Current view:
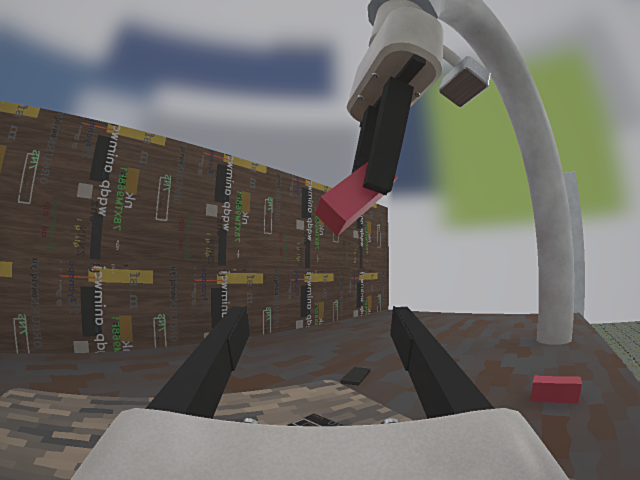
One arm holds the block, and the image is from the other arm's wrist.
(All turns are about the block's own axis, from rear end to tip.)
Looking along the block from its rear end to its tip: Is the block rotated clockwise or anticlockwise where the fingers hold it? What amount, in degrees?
clockwise, 14°
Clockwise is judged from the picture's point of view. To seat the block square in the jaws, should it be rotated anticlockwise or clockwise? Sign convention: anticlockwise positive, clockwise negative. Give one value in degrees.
-14
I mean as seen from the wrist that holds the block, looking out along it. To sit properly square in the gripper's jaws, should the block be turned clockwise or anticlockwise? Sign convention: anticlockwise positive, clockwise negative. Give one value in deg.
14
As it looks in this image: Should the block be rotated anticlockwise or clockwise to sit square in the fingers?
clockwise
